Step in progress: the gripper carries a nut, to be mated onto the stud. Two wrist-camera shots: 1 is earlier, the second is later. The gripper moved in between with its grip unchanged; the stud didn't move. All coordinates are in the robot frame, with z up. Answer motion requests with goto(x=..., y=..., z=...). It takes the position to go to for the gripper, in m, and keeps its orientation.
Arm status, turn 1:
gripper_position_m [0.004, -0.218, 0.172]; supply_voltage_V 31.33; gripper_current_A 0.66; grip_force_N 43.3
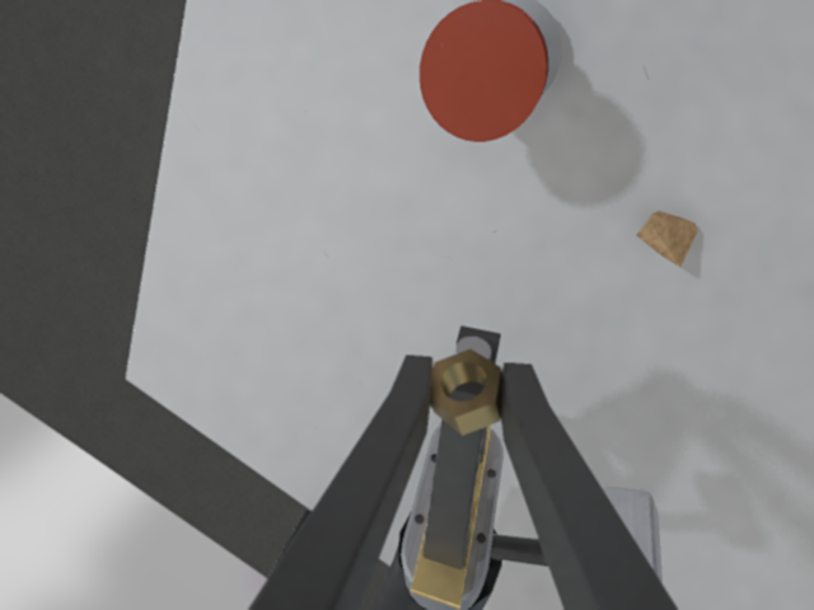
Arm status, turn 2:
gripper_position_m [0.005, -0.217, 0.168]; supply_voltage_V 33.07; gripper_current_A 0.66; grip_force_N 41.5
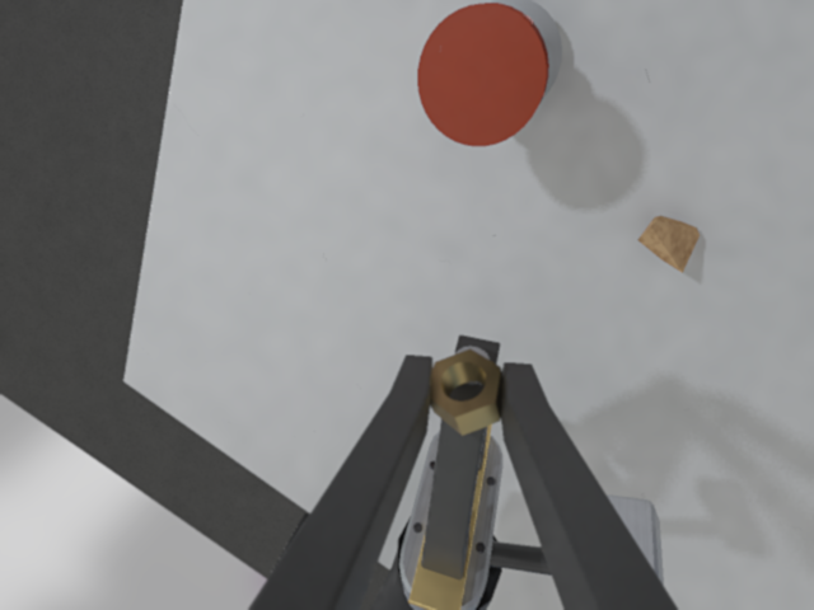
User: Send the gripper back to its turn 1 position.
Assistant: goto(x=0.004, y=-0.218, z=0.172)
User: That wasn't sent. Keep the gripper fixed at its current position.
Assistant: goto(x=0.005, y=-0.217, z=0.168)
